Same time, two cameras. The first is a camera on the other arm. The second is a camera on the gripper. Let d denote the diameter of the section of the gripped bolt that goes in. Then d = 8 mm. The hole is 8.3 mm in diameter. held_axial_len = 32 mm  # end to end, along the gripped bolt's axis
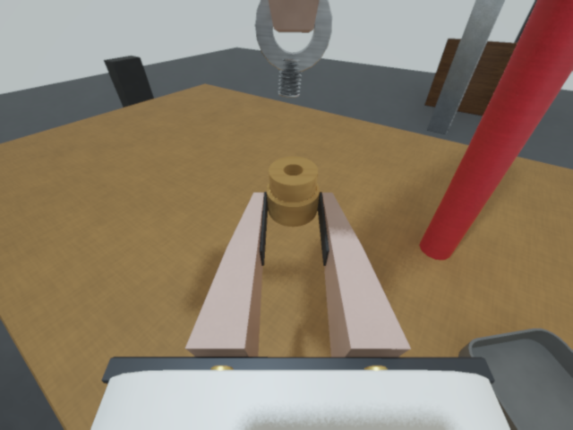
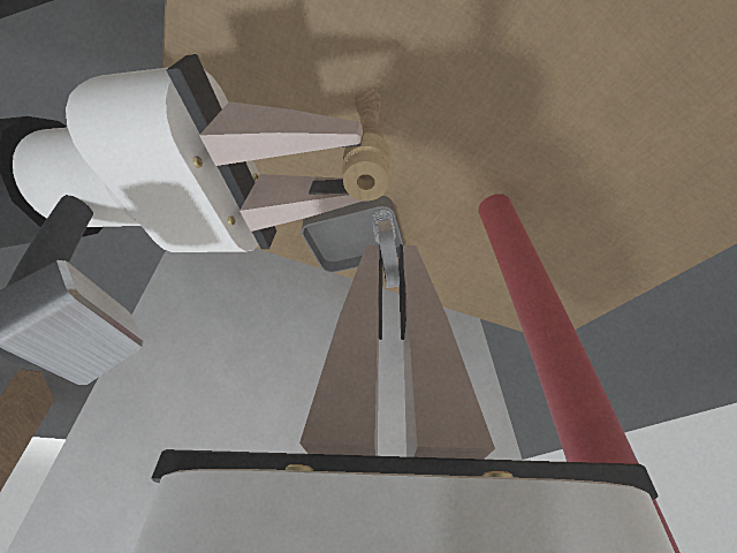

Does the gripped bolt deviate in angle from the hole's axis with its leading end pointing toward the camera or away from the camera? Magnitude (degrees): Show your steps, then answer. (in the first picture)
If it were straight, the gripped bolt would be seen about 70° from end-on
It's seen about 77° from end-on
Its tail end leans 77 - 70 = 7° away from the camera, so its leading end points toward the camera
Answer: Toward, 7°
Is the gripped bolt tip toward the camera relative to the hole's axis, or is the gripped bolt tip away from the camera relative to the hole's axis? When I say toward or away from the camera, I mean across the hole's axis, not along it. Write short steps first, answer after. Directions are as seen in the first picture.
The first picture: leading end at (288, 94), hole at (293, 169)
The second picture: leading end at (381, 216), hole at (365, 182)
Let g be the gap along the axis, d the offset away from the first picture's camera, and s the offset to the right in the first picture
s ≈ -2.0 mm
In the first picture it looks 27.0 mm out along the axis: 0.82 g + 0.58 d + 0.01 s = 27.0
In the second picture it looks 7.3 mm across the axis (right is positive): 0.98 d + 0.17 s = 7.3
Solving: g = 27.4 mm, d = 7.8 mm
Answer: Away
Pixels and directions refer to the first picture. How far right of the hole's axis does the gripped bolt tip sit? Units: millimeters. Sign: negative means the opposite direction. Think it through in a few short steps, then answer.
Leading end at (288, 94), hole at (293, 169)
Gap along the axis ≈ 27.6 mm
Pushed straight in, it lands at (288, 159)
Its miss has a component of 4.6 px left
Scale that way ≈ 2.31 px/mm
Offset = 4.6 / 2.31 = 2.0 mm
Answer: -2.0
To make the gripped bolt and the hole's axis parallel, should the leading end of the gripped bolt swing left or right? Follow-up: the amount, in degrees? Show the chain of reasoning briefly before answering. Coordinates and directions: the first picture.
Leading end at (288, 94)
10 mm back along its center line: (291, 63)
If it were straight, that would be at (288, 63)
The difference has a component of 2.1 px right
At about 2.95 px/mm, that's 2.1 / 2.95 = 0.7 mm
Its tail end leans asin(0.7 / 10) = 4° that way, so its leading end points left
Answer: Right, 4°
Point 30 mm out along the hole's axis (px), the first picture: (294, 95)
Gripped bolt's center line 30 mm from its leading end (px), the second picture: (392, 277)
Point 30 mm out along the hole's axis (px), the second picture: (362, 225)
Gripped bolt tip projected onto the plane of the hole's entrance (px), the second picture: (382, 177)
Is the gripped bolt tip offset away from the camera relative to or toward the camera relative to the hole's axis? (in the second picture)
Toward
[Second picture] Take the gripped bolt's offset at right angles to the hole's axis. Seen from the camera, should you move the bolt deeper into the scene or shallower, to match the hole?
Deeper
